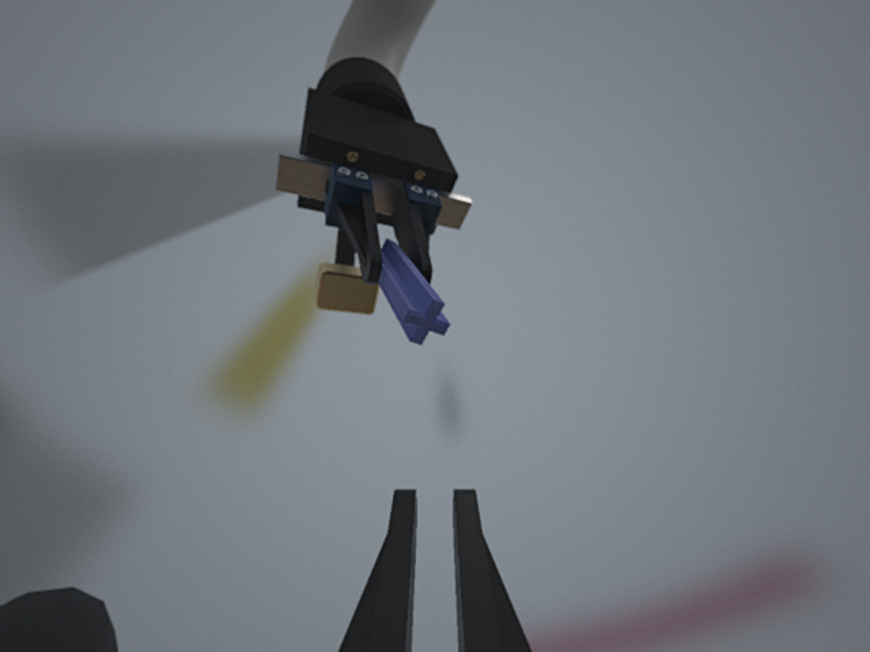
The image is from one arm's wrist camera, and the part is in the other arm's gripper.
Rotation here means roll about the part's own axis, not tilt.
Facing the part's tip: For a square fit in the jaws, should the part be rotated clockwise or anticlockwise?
Anticlockwise

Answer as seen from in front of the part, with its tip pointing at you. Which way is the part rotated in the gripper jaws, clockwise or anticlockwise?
Clockwise
